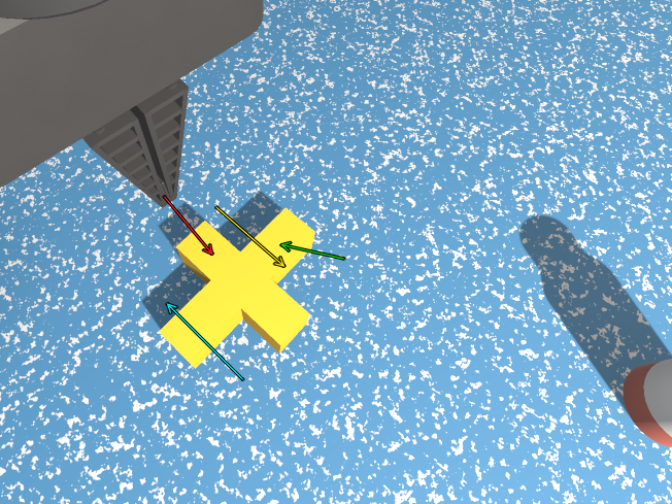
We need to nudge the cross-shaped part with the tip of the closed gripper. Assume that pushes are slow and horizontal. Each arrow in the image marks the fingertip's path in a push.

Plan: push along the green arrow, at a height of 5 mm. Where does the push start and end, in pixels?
From [343, 258] to [281, 244]

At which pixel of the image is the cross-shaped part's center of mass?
[241, 286]

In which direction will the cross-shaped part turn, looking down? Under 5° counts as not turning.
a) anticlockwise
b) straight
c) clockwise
a
